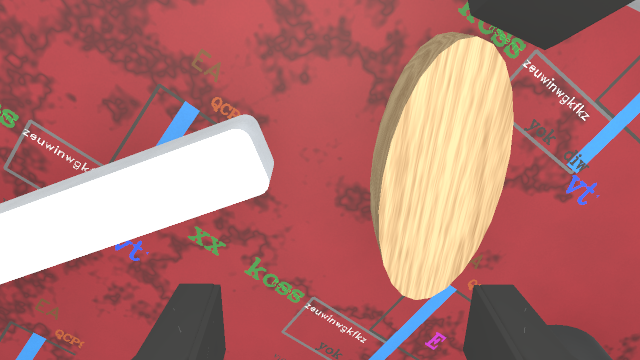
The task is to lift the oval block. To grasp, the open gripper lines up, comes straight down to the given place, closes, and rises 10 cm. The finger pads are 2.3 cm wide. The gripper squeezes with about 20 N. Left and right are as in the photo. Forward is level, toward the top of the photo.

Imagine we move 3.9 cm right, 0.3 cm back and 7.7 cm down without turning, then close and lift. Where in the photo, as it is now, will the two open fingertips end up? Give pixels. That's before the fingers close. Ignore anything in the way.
(343, 209) and (496, 210)

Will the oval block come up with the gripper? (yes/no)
yes

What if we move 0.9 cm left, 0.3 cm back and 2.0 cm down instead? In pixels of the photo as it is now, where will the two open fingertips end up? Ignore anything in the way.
(206, 285) and (418, 285)

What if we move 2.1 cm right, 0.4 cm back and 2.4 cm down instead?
(299, 279) and (503, 280)

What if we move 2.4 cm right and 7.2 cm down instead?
(309, 207) and (467, 208)
